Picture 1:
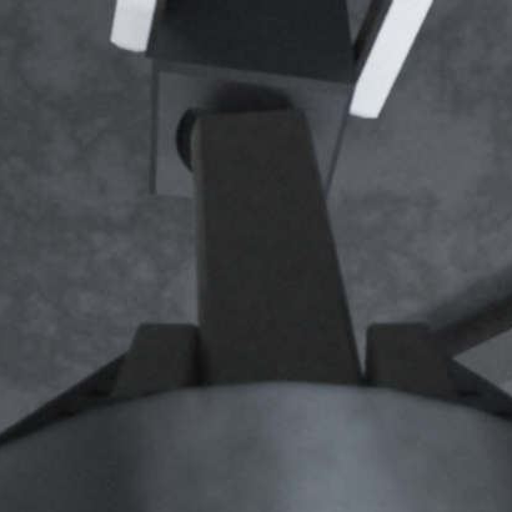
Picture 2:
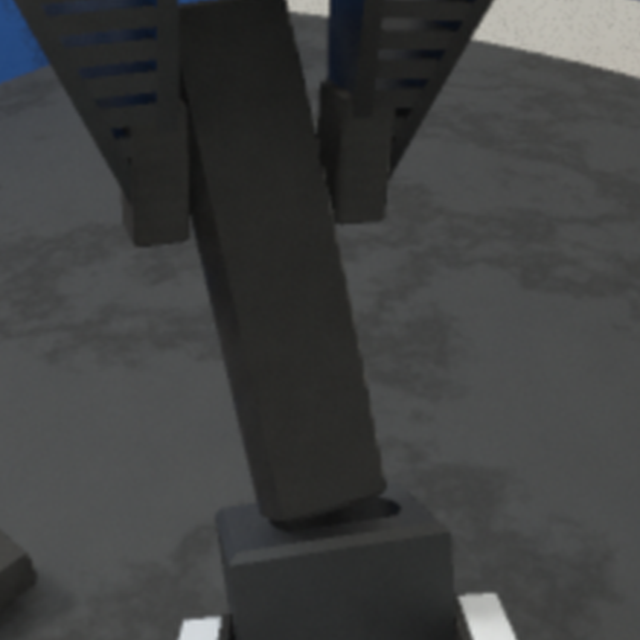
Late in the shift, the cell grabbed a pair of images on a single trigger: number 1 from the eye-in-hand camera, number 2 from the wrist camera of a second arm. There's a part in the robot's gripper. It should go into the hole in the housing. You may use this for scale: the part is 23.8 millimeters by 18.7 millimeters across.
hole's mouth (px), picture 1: (236, 143)
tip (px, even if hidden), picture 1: (251, 137)
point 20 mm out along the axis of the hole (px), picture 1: (232, 208)
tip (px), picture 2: (324, 503)
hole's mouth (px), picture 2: (335, 513)
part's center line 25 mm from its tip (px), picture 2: (295, 370)
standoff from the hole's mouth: 3.6 mm
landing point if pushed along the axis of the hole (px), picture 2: (326, 522)
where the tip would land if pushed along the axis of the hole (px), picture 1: (251, 126)

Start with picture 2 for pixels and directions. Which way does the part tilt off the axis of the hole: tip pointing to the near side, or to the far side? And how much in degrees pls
0.7° to the far side

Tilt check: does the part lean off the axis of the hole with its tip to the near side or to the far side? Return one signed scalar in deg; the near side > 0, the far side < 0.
-0.7

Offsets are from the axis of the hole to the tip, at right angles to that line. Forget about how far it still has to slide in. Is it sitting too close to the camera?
Yes

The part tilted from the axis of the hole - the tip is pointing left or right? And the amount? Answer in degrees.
5.9° right

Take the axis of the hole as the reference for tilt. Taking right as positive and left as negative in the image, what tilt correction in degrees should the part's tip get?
-5.9°

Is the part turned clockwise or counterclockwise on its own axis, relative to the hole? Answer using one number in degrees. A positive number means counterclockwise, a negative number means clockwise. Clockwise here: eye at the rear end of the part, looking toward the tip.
+9.0

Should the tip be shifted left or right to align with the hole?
right

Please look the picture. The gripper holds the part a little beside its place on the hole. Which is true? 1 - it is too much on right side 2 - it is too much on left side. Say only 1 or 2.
2
